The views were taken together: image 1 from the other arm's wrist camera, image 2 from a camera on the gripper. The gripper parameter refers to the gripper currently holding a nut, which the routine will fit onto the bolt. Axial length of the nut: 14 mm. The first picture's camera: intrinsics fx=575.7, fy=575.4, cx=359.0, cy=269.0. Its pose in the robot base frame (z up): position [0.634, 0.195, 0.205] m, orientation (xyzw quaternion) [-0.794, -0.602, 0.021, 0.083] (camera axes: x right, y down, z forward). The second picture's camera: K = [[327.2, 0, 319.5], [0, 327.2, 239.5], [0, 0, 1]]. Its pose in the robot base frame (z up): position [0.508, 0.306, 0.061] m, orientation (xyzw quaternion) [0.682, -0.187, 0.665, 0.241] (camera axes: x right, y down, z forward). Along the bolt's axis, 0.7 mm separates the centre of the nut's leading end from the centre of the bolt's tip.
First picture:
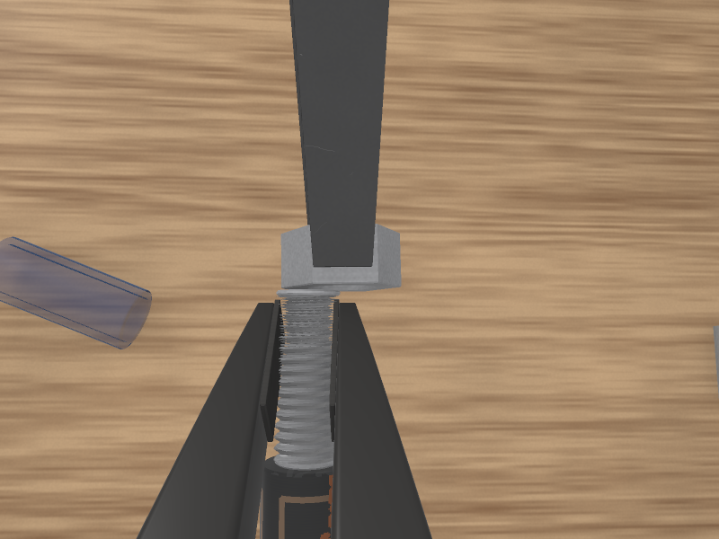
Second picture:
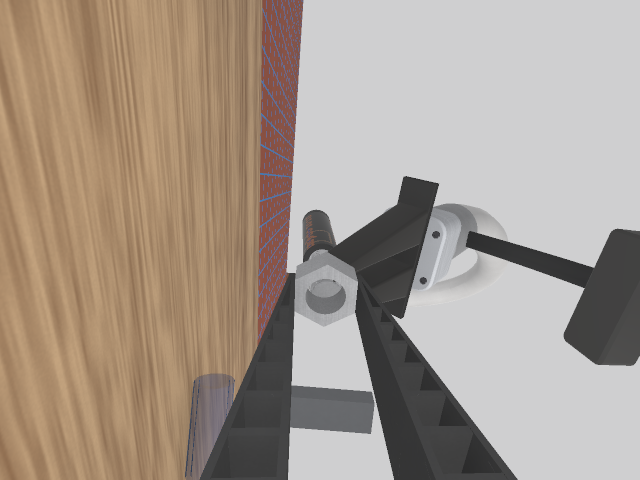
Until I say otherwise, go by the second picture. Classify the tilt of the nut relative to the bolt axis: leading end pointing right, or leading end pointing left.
Right

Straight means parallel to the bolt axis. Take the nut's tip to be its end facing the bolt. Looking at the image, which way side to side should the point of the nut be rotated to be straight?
Left

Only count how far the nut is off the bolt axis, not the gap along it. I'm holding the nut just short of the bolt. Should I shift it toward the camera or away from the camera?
I should shift it away from the camera.
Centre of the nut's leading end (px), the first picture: (342, 288)
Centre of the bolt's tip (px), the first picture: (308, 290)
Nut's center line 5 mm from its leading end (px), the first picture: (341, 267)
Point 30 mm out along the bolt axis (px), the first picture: (309, 168)
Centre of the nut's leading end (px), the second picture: (324, 281)
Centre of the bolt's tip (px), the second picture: (326, 296)
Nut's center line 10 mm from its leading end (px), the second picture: (325, 292)
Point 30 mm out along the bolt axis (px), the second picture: (332, 336)
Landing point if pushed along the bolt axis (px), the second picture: (324, 280)
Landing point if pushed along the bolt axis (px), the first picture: (342, 290)

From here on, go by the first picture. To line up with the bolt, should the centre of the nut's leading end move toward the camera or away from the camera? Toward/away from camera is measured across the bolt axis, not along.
Toward
